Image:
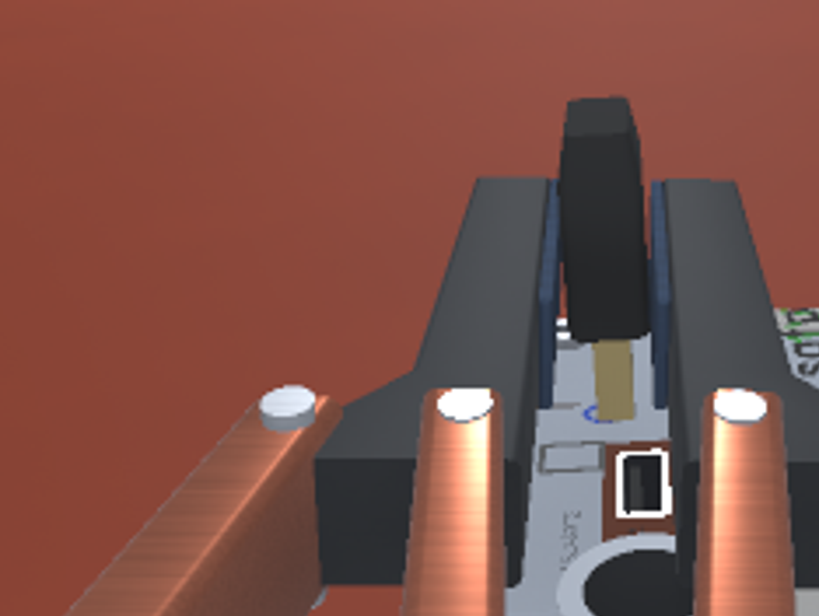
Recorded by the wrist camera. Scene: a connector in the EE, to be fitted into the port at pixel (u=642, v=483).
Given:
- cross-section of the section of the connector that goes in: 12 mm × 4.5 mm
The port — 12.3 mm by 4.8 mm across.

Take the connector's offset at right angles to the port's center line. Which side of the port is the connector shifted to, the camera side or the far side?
The far side, 7.3 mm.
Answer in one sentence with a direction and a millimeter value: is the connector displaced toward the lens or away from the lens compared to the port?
It is displaced 7.3 mm away from the lens.
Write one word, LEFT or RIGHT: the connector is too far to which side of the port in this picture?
LEFT
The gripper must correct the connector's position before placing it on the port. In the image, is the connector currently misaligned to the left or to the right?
To the left
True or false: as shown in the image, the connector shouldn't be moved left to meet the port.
True
